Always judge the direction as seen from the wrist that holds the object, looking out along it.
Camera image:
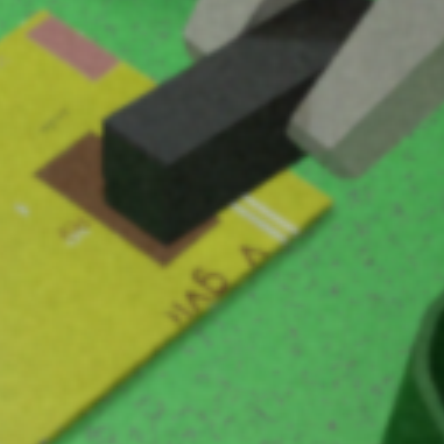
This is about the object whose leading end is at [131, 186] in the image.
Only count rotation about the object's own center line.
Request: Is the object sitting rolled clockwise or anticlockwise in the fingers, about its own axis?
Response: Clockwise
